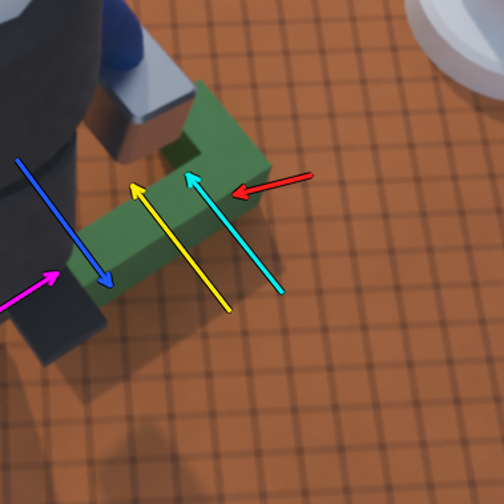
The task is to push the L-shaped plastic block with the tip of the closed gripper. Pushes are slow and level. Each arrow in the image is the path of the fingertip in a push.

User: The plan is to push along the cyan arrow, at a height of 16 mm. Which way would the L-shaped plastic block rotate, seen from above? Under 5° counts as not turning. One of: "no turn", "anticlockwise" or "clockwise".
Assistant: anticlockwise
